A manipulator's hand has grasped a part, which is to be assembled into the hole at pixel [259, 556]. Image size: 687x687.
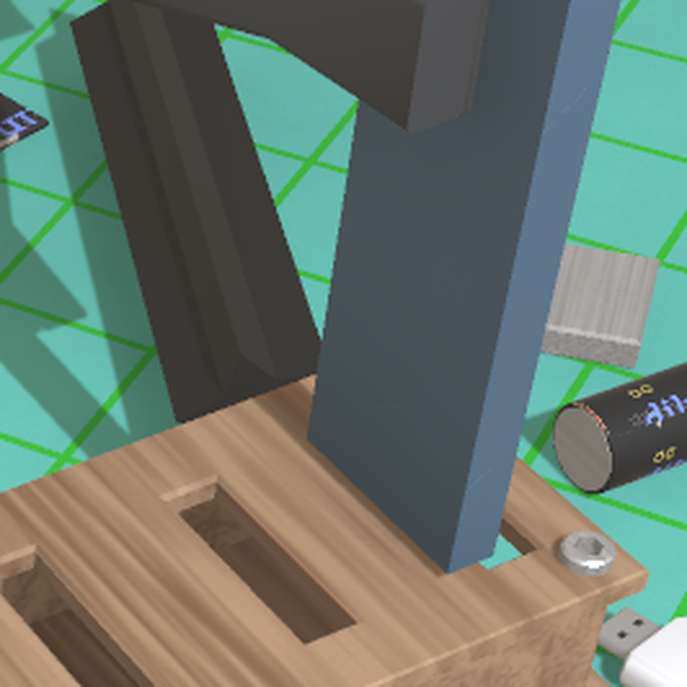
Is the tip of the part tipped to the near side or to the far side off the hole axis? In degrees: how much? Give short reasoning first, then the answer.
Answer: Tip at [397, 497]
50 mm back along its center line: [460, 164]
If it were straight, that would be at [457, 162]
The difference has a component of 1.8 px to the near side
At about 4.93 px/mm, that's 1.8 / 4.93 = 0.4 mm
Its tail end leans asin(0.4 / 50) = 0° that way
Answer: 0°
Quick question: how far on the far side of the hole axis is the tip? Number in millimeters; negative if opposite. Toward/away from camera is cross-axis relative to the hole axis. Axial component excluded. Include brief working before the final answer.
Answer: Tip at [397, 497], hole at [259, 556]
Gap along the axis ≈ 1.7 mm
Pushed straight in, it lands at [395, 507]
Its miss has a component of 66.4 px to the far side
Scale that way ≈ 5.18 px/mm
Offset = 66.4 / 5.18 = 12.8 mm
Answer: 12.8
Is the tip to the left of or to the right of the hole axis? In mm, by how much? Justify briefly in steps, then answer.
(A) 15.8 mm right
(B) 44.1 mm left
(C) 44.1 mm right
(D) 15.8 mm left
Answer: Tip at [397, 497], hole at [259, 556]
Gap along the axis ≈ 1.7 mm
Pushed straight in, it lands at [395, 507]
Its miss has a component of 126.8 px right
Scale that way ≈ 8.04 px/mm
Offset = 126.8 / 8.04 = 15.8 mm
Answer: A
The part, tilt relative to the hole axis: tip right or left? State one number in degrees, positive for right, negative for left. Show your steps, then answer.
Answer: Tip at [397, 497]
50 mm back along its center line: [460, 164]
If it were straight, that would be at [457, 162]
The difference has a component of 3.3 px right
At about 9.04 px/mm, that's 3.3 / 9.04 = 0.4 mm
Its tail end leans asin(0.4 / 50) = 0° that way
Answer: 0
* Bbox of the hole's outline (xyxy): [166, 478, 357, 640]
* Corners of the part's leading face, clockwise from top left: [306, 439], [350, 423], [493, 557], [447, 575]
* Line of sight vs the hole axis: 48°
